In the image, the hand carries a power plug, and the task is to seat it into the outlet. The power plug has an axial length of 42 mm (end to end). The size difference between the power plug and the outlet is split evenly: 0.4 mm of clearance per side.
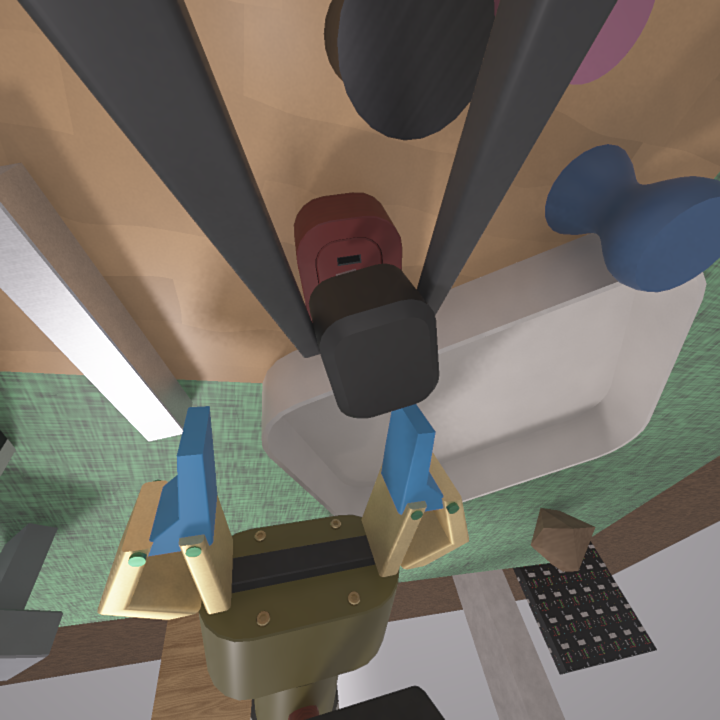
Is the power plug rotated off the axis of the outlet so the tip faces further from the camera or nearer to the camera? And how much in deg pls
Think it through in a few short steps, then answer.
If it were straight, the power plug would be seen about 34° from end-on
It's seen about 29° from end-on
Its tail end leans 34 - 29 = 5° nearer to the camera, so its tip points further from the camera
=> Further, 5°
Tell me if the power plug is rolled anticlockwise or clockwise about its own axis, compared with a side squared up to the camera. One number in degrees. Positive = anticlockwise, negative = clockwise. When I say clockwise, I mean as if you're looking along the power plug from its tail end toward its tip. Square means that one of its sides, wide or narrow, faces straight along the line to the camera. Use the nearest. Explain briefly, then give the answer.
Across its tip, its midline runs from (340, 293) to (359, 288)
Square to the camera, that would run from (341, 295) to (359, 286)
So it's rolled about 10° clockwise
=> -10
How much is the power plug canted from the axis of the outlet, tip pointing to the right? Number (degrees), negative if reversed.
-4
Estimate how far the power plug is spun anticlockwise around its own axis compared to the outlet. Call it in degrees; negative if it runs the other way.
6
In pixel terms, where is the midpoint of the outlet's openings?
(350, 277)
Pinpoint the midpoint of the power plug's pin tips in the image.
(350, 291)
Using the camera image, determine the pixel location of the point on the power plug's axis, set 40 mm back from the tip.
(385, 368)
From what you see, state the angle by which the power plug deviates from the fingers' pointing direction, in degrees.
55°
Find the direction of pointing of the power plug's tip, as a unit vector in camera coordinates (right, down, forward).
[-0.23, -0.60, 0.77]
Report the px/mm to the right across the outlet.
3.0
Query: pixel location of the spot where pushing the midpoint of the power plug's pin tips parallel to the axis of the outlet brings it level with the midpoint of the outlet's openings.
(346, 278)
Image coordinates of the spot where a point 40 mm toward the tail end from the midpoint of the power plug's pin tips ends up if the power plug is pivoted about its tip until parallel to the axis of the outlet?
(376, 381)
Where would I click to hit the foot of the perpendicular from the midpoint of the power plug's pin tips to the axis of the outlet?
(354, 289)
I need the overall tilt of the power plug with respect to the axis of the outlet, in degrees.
6°
